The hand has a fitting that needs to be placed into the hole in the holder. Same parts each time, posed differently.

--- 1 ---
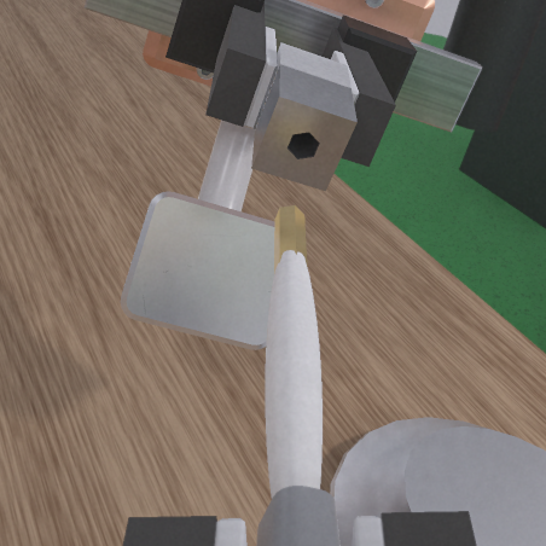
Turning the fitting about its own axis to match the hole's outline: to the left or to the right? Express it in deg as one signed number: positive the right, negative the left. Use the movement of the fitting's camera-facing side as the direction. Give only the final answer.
0

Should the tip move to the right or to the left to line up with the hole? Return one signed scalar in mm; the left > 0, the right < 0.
-2.3
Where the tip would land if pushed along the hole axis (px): (289, 180)

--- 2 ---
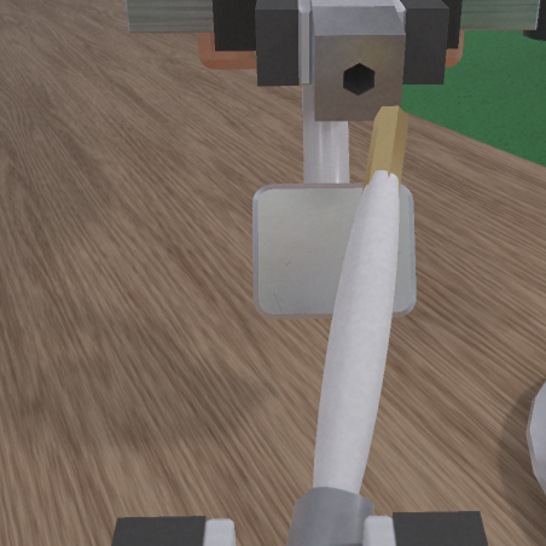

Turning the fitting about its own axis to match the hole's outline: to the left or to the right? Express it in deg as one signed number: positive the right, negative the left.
-20

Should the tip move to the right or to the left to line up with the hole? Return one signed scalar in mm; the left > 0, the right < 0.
+3.4
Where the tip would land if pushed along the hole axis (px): (383, 84)

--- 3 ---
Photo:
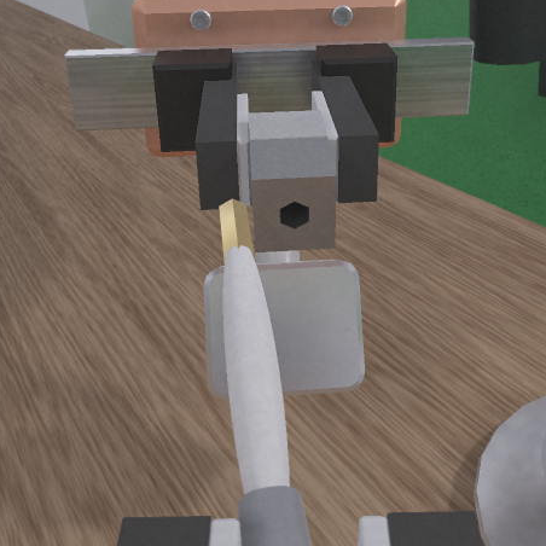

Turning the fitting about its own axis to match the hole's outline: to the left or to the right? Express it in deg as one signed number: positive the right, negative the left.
0

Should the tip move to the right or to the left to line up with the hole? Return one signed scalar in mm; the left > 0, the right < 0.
-9.6
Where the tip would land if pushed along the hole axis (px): (233, 201)

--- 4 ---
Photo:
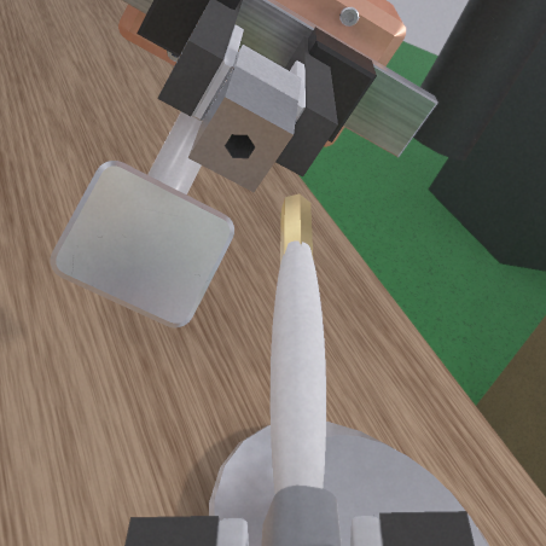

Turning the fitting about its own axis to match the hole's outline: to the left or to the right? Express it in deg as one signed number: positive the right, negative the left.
+16

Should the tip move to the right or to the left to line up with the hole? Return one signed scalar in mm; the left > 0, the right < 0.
+10.7
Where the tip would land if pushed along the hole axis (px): (301, 154)
